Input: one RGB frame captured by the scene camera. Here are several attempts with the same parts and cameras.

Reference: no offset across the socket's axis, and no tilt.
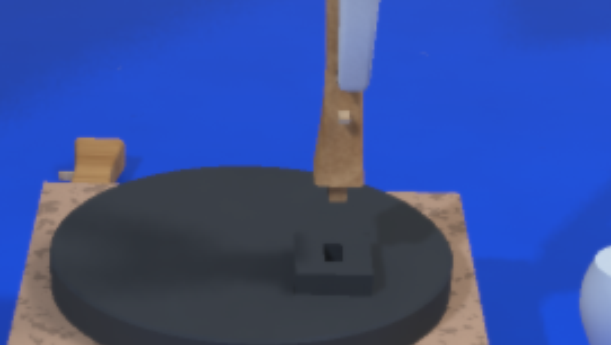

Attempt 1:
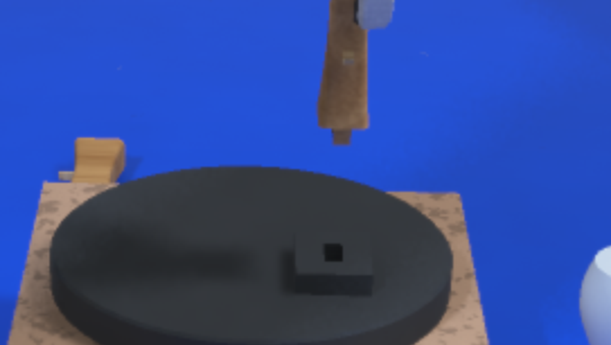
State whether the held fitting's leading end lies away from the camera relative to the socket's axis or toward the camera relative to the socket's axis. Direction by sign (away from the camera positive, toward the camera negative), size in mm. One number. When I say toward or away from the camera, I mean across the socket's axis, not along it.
-0.1
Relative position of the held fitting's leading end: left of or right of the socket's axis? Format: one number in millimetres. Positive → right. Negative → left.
+0.1
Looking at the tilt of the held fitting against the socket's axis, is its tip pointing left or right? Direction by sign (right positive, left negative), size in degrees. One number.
0
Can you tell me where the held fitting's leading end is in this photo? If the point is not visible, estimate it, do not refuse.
(340, 138)

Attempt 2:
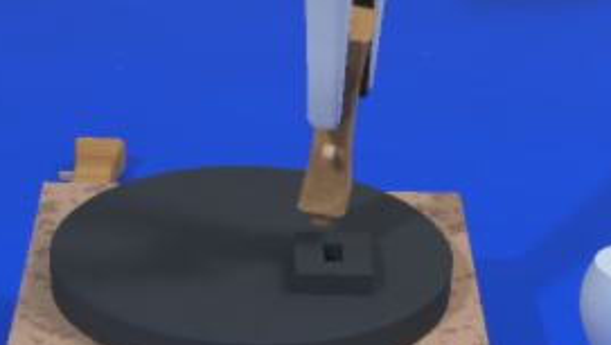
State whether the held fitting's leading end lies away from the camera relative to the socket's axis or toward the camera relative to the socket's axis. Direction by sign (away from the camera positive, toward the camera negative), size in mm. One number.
+12.1
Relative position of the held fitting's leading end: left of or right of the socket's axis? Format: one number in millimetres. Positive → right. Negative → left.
-3.3
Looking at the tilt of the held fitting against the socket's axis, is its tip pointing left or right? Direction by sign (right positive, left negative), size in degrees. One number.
-4
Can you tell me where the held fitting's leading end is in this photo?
(321, 215)

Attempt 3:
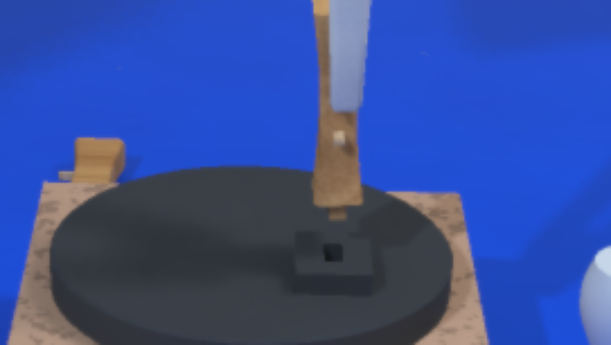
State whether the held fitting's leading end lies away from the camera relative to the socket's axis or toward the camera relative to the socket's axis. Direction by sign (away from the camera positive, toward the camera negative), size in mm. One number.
+4.4
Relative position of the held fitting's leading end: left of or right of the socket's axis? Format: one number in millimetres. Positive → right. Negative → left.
+0.3
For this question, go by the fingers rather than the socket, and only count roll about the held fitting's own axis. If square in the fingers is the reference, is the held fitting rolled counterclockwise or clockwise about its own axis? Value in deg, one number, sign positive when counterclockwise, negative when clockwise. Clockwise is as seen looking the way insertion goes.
0
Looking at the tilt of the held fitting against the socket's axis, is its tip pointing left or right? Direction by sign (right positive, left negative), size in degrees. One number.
+3
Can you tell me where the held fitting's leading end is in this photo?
(337, 212)

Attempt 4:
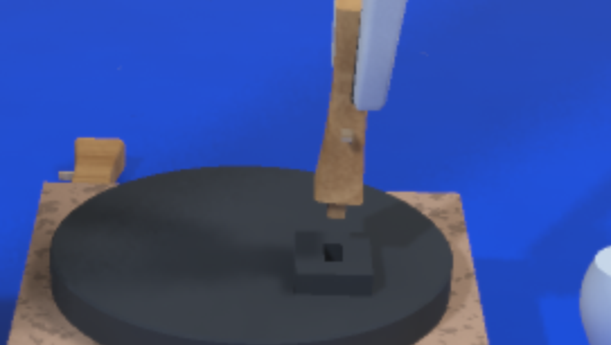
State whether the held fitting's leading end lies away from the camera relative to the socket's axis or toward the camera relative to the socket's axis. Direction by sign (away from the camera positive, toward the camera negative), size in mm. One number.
+3.6
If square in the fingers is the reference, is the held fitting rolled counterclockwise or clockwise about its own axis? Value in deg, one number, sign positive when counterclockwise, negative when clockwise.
-12
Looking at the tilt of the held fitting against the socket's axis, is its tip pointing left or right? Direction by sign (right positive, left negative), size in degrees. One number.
-3
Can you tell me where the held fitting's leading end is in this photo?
(335, 210)

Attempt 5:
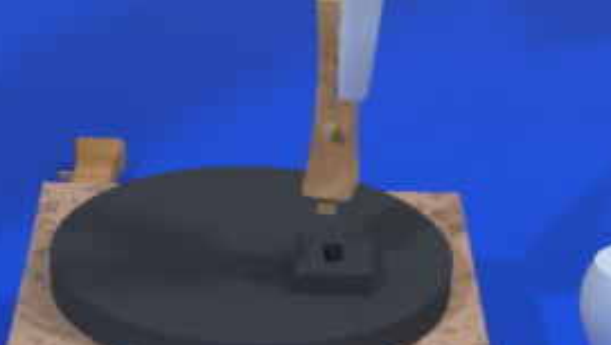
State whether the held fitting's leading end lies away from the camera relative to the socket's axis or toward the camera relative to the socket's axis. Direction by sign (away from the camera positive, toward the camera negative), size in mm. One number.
-0.5
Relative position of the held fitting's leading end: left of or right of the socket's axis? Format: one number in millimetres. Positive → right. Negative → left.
-1.8
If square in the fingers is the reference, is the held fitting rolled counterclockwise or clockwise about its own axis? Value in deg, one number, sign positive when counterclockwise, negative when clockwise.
-16
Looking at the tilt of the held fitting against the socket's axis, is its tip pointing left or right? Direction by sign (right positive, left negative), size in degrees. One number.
-1
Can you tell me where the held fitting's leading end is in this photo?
(328, 207)

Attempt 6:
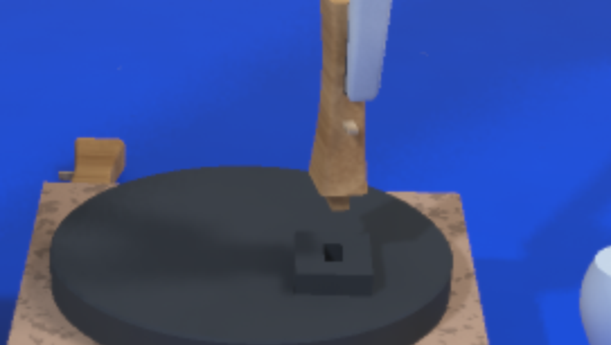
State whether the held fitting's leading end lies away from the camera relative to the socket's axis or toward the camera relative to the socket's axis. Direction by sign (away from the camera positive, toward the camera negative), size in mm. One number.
+4.7
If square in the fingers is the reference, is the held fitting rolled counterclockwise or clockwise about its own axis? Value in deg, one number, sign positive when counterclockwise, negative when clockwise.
0
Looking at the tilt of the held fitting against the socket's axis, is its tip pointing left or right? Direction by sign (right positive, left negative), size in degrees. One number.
0
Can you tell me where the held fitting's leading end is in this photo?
(336, 202)

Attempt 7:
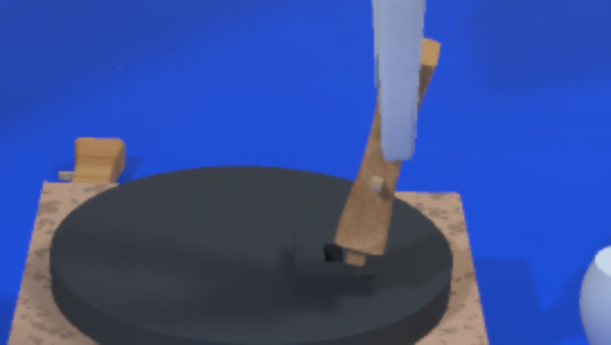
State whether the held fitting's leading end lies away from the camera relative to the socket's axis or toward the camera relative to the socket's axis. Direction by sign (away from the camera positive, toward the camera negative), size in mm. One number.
-13.0
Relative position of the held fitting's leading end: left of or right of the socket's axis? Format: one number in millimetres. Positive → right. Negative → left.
+5.4
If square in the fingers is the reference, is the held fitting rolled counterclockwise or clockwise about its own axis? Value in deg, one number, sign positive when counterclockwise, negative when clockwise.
-8
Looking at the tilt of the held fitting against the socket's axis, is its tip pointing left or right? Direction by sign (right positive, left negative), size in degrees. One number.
-10
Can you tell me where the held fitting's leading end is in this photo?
(355, 256)
